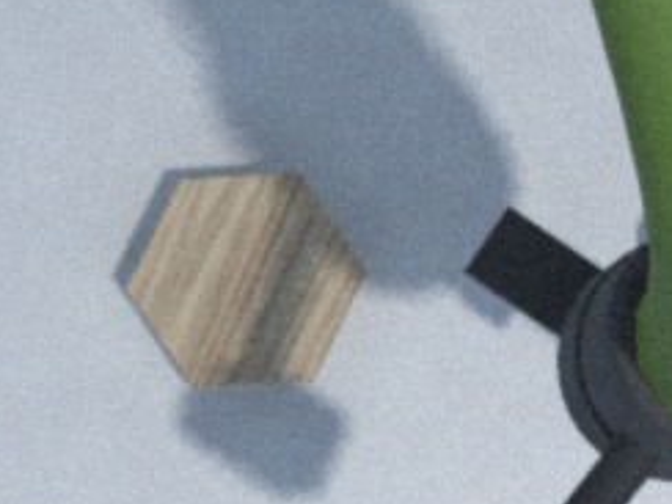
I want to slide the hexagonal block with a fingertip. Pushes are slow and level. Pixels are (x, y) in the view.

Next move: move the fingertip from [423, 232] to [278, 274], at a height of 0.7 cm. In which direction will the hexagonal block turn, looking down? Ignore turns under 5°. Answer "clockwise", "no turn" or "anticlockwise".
no turn
